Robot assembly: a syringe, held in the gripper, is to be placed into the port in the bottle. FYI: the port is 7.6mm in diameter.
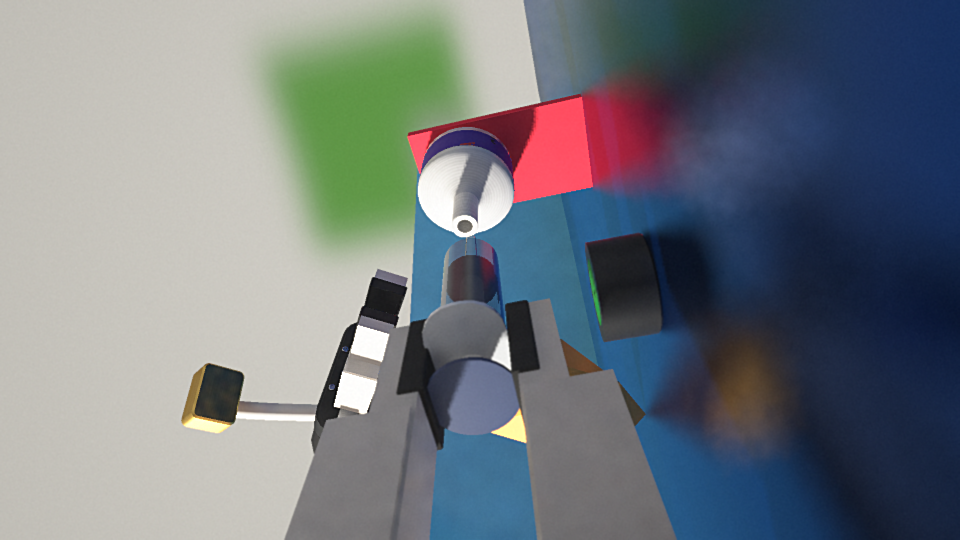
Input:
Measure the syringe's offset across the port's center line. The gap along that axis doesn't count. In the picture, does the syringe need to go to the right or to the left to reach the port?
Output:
It needs to go to the left.
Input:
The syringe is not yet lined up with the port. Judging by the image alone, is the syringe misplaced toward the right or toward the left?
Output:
Toward the right
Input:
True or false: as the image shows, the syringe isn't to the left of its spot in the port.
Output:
True
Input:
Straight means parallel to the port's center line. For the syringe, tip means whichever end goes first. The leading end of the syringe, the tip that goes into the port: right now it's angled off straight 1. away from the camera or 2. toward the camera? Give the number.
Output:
1
